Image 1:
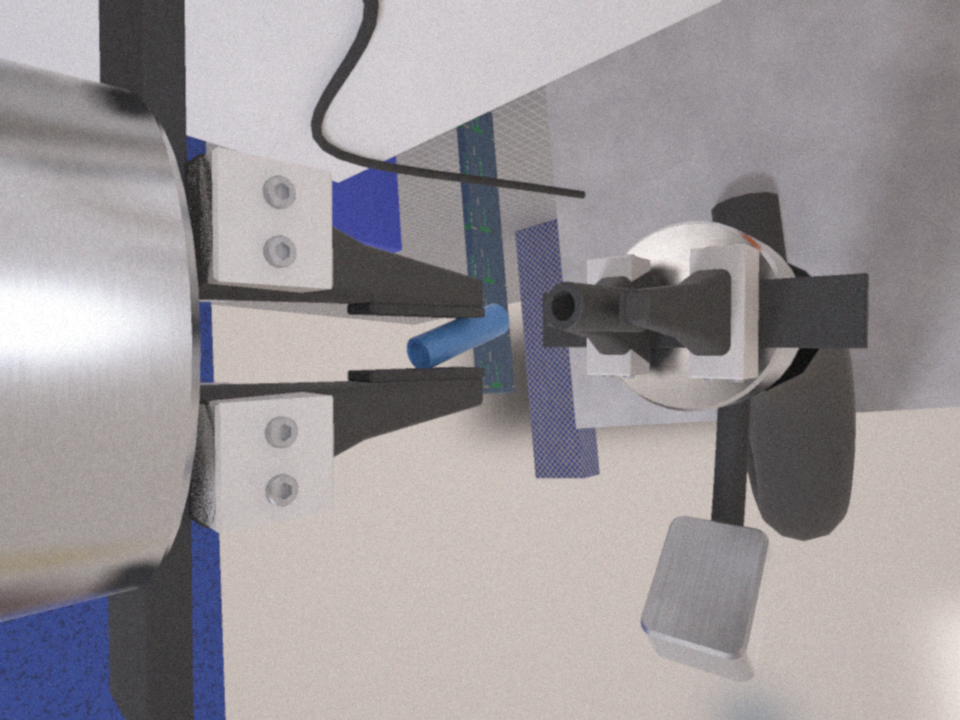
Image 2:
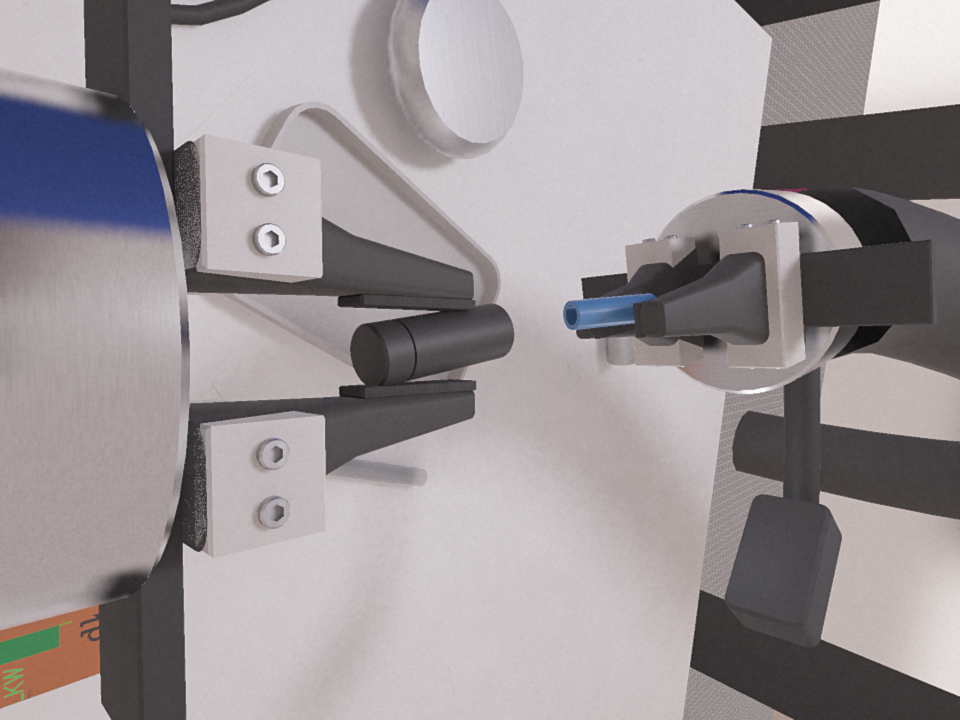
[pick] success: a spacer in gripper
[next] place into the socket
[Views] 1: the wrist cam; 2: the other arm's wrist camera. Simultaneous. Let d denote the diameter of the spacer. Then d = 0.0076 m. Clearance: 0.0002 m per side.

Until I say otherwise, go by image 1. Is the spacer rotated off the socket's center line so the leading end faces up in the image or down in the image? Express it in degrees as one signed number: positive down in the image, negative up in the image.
-18
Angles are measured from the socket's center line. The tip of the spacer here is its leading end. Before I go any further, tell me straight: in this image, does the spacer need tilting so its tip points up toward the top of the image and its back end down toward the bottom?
No
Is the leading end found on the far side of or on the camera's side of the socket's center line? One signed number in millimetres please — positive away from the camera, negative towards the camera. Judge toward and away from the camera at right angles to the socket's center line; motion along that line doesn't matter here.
0
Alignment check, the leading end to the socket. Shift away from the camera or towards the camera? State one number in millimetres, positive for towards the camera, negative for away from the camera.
0
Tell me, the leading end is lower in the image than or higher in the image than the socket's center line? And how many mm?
lower, 4 mm
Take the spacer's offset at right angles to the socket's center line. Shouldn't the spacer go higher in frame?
Yes
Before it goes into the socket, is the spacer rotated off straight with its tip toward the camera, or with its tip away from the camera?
It's rotated with its tip away from the camera.
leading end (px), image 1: [496, 318]
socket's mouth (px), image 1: [563, 306]
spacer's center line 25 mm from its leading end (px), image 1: [420, 353]
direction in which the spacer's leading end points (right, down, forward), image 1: [0.66, -0.33, 0.67]
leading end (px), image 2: [571, 315]
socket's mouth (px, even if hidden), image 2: [495, 330]
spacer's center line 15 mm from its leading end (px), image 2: [618, 310]
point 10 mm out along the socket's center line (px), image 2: [523, 325]
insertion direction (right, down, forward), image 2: [-0.71, 0.17, -0.68]
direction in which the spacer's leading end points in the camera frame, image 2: [-0.90, 0.11, -0.42]
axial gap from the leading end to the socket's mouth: 24 mm
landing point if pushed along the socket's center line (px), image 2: [507, 328]
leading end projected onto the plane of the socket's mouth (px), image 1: [561, 321]
